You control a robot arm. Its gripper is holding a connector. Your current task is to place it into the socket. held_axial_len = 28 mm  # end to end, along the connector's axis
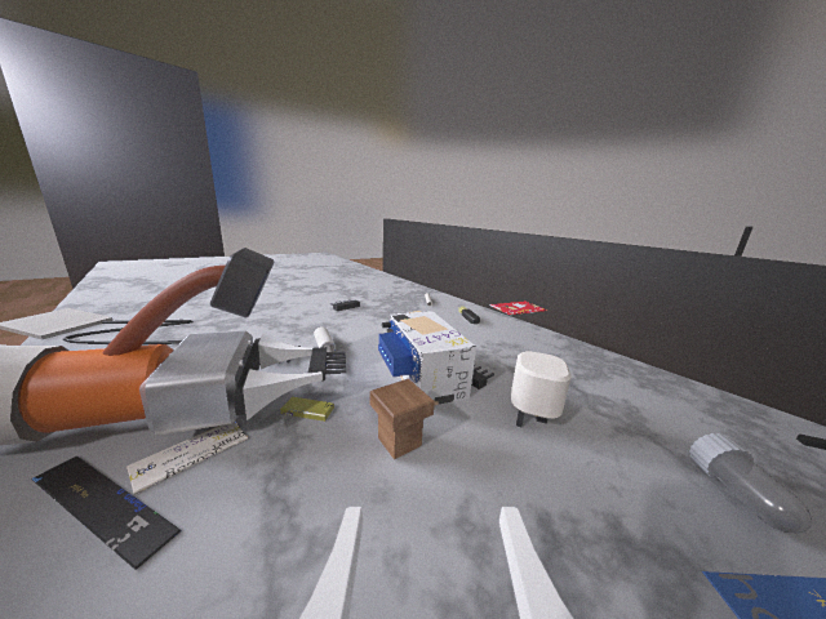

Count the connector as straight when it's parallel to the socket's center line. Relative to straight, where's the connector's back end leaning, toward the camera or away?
It's leaning away from the camera.
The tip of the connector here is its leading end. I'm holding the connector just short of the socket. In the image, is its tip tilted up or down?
Down
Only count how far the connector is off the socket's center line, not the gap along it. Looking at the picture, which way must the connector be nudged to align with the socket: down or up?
Up
